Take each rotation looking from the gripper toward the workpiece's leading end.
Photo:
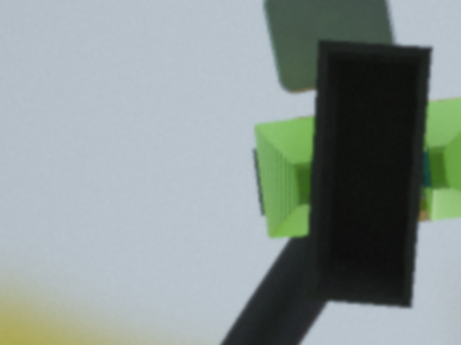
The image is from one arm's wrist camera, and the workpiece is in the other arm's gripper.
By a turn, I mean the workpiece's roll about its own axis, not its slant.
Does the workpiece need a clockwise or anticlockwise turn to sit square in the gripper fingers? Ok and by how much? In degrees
11 degrees clockwise
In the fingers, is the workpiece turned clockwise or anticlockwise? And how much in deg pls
11 degrees anticlockwise
